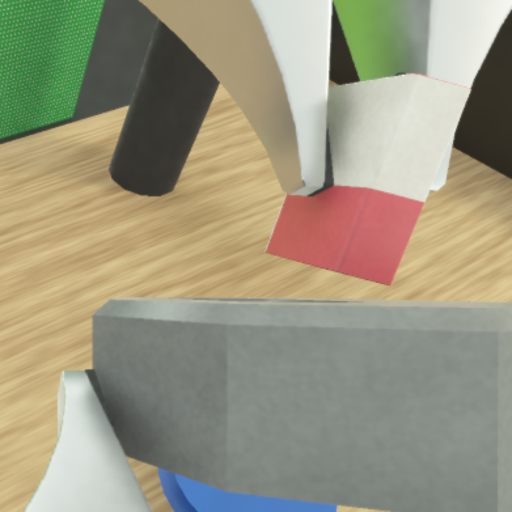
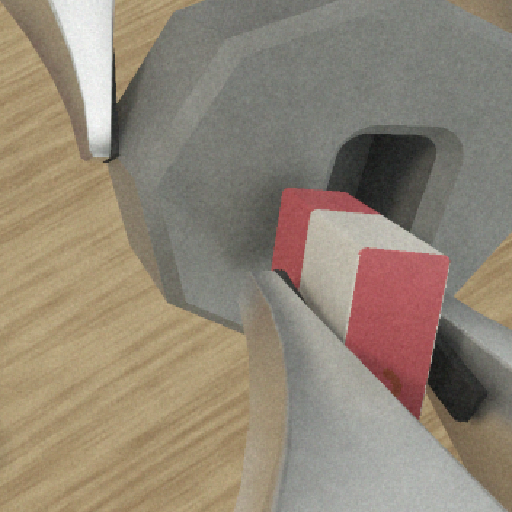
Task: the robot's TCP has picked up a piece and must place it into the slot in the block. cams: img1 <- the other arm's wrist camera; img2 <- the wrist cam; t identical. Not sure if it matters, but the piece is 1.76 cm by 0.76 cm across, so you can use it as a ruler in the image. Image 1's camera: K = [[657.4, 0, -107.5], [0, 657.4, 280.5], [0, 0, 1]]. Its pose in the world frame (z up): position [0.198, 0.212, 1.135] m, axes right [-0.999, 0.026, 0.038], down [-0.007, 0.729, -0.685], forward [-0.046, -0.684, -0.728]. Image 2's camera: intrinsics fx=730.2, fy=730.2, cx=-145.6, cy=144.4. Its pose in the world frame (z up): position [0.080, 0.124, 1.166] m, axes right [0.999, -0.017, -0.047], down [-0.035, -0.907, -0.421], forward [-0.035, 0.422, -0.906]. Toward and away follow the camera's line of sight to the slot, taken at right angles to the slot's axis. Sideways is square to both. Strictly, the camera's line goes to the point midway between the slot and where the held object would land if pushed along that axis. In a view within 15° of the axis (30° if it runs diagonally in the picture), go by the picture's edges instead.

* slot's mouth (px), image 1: (253, 299)
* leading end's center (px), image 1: (321, 267)
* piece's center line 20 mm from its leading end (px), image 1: (377, 125)
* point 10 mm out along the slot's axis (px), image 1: (253, 225)
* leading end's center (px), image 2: (306, 255)
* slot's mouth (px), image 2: (377, 219)
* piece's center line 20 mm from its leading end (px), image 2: (369, 317)
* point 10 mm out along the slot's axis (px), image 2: (430, 258)
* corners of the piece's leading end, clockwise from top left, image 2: (282, 186), (350, 192), (328, 322), (264, 314)
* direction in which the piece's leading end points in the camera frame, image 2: [0.26, -0.18, 0.95]
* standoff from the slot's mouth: 4.5 mm
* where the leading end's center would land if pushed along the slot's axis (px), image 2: (287, 238)
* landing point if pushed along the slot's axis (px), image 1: (321, 299)
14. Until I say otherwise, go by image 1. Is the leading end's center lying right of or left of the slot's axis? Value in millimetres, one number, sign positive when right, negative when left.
+8.1
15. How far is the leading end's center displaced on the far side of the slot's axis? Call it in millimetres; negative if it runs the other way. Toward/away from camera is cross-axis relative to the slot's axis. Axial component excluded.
+8.3
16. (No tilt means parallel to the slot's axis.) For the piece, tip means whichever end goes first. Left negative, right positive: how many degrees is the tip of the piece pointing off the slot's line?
-18°
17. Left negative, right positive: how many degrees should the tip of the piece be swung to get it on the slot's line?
18°
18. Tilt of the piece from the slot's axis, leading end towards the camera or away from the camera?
away
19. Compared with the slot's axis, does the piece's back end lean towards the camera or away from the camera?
towards
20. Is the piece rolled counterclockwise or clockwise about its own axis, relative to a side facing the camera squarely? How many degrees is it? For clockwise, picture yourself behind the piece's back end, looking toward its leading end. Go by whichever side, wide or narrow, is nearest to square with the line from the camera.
counterclockwise, 33°
